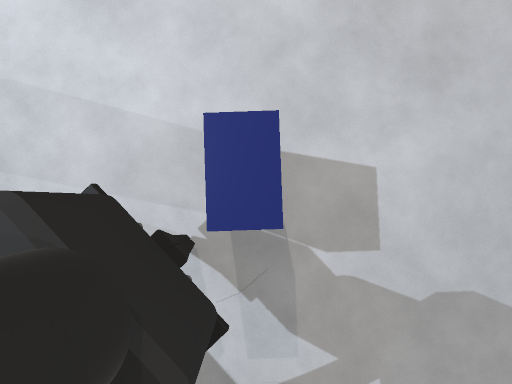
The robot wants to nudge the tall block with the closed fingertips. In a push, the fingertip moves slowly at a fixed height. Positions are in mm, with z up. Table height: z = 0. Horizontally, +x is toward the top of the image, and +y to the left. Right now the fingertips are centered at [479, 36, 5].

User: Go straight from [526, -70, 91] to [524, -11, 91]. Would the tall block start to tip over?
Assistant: Yes
